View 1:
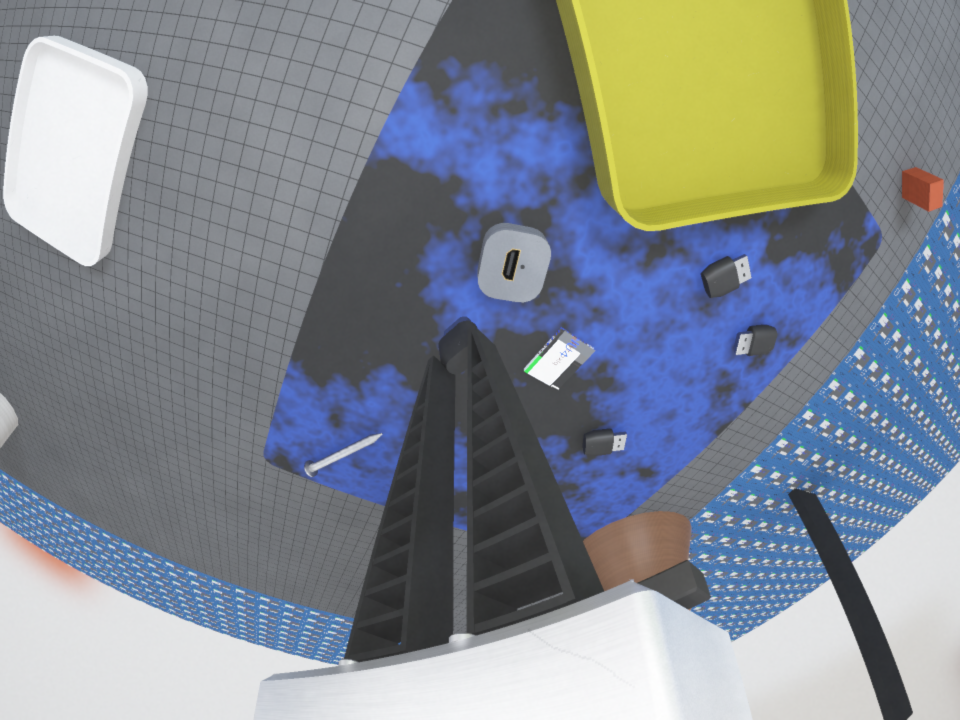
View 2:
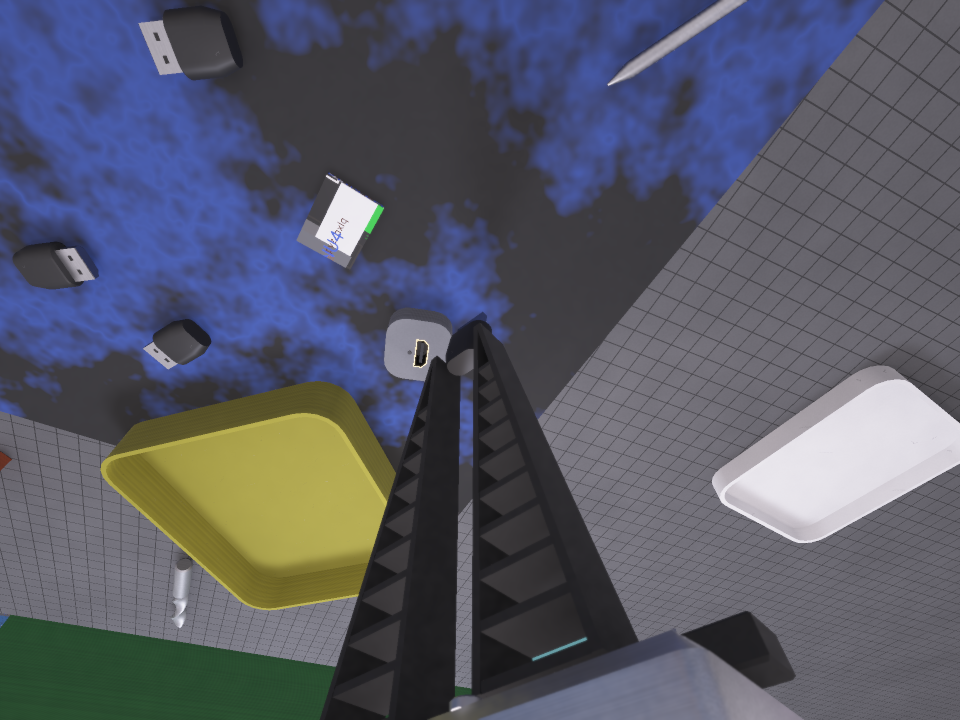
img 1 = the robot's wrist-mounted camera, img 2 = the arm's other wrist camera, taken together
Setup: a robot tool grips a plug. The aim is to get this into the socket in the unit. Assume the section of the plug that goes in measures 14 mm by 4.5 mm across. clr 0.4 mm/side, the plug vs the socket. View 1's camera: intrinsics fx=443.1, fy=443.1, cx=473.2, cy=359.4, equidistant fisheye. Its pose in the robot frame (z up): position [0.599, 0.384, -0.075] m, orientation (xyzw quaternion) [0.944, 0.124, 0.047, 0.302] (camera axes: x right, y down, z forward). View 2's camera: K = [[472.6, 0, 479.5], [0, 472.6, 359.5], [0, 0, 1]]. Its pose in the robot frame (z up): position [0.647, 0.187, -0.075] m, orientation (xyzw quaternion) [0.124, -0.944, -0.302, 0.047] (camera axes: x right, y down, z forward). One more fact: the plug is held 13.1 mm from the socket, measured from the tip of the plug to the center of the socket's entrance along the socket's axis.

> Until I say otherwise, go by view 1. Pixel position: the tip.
(455, 326)
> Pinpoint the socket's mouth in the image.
(510, 264)
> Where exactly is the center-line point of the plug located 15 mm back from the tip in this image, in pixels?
(459, 344)
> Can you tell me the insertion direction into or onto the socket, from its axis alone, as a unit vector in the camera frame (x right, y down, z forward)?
[-0.02, -0.58, 0.81]
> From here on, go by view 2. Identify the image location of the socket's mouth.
(421, 354)
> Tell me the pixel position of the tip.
(473, 323)
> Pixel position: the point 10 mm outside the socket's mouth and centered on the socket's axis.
(419, 366)
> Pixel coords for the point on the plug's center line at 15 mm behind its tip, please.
(469, 344)
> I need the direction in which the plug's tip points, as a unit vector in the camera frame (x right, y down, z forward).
[0.11, -0.60, 0.79]
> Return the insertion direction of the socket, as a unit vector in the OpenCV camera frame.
[-0.02, -0.58, 0.81]
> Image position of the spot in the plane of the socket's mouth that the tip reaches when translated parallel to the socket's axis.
(473, 308)
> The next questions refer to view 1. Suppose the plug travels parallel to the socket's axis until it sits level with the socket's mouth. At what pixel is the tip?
(456, 312)
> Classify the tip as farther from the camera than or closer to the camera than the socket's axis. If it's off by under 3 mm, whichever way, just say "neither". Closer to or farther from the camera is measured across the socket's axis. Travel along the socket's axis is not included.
farther
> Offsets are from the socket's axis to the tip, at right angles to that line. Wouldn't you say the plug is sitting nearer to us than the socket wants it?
No
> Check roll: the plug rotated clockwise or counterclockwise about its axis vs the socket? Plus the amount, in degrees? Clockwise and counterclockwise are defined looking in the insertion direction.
38° clockwise
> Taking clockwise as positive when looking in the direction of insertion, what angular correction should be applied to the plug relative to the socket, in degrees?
-38°
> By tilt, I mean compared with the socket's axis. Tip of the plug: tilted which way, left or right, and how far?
8° to the left
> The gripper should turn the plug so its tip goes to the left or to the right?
So the tip goes to the right.
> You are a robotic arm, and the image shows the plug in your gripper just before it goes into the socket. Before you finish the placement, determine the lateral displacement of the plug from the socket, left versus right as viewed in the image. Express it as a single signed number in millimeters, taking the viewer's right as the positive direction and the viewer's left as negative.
-26.2 mm
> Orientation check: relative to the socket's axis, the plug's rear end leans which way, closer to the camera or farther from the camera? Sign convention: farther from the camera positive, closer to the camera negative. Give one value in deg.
-1
